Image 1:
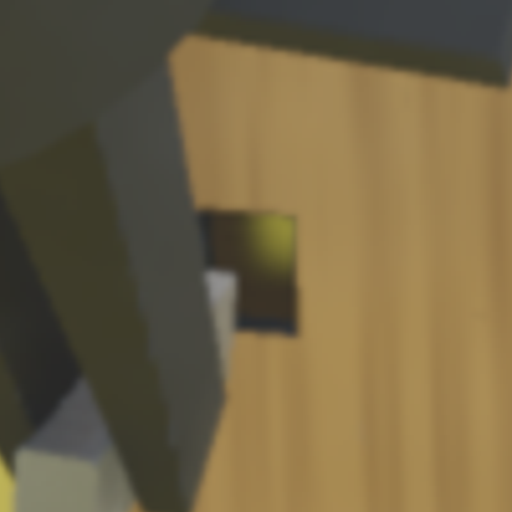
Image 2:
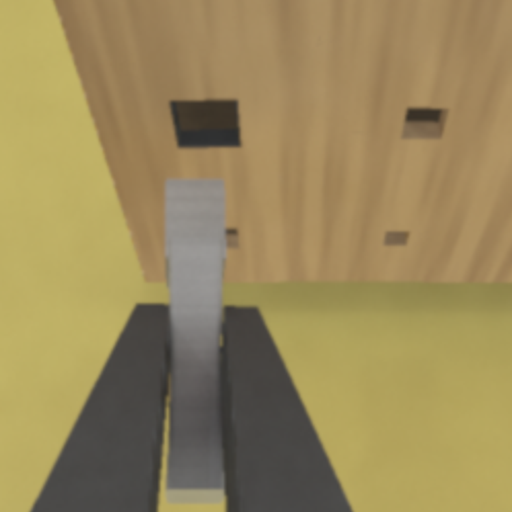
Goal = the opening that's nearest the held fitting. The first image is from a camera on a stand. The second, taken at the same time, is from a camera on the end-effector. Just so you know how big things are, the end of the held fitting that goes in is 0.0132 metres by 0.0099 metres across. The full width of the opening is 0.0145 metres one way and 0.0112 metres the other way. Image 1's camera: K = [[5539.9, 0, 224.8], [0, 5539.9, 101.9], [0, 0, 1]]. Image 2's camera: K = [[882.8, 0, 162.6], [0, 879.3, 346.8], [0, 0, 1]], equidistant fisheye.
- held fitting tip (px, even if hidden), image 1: (193, 317)
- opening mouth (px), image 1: (248, 272)
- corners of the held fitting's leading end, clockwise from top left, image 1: (157, 262), (234, 275), (229, 372), (152, 359)
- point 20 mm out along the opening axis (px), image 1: (195, 334)
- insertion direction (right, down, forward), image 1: [0.31, -0.33, 0.89]
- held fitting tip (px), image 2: (194, 195)
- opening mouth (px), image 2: (206, 124)
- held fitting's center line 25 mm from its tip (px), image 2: (195, 330)
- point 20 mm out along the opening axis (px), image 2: (204, 219)
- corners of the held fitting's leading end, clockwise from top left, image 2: (167, 178), (222, 178), (219, 212), (168, 211)
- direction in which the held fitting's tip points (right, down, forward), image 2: [0.01, -0.95, 0.31]
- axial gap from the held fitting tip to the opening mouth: 15.4 mm
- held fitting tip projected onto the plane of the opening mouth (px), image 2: (196, 124)
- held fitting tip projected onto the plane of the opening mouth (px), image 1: (234, 270)
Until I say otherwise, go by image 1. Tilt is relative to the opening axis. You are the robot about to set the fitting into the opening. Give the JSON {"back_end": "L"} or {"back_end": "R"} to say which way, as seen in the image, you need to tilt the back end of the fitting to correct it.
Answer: {"back_end": "L"}
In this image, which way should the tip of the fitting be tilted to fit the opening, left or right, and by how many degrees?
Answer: Right, 2 degrees
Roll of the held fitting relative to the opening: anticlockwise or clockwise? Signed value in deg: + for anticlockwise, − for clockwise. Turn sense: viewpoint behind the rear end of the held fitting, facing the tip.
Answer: -6
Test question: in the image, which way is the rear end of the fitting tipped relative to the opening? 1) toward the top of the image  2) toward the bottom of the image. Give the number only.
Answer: 2
